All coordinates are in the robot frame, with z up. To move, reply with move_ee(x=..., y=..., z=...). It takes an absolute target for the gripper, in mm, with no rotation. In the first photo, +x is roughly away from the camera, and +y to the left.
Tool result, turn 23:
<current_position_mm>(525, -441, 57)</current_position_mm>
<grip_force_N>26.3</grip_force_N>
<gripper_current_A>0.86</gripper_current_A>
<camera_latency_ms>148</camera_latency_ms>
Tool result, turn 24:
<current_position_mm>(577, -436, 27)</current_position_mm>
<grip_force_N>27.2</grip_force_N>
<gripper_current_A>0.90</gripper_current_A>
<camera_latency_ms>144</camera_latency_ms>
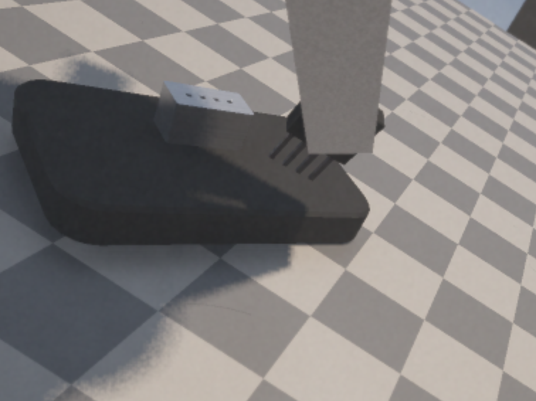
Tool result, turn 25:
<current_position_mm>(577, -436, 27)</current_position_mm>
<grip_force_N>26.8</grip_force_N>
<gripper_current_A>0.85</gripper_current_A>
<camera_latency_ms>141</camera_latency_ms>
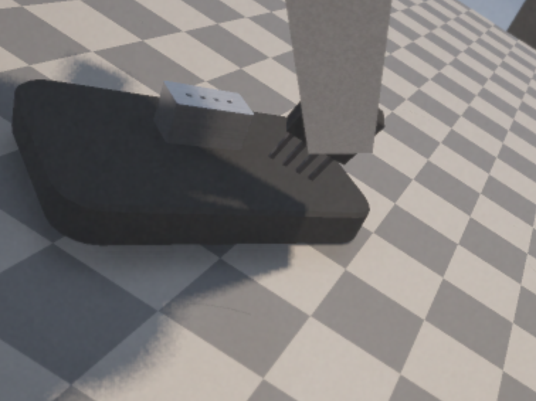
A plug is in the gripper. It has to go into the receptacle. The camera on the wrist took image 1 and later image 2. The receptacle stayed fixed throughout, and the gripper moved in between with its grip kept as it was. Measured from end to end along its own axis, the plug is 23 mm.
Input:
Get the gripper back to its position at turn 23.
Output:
move_ee(x=525, y=-441, z=57)
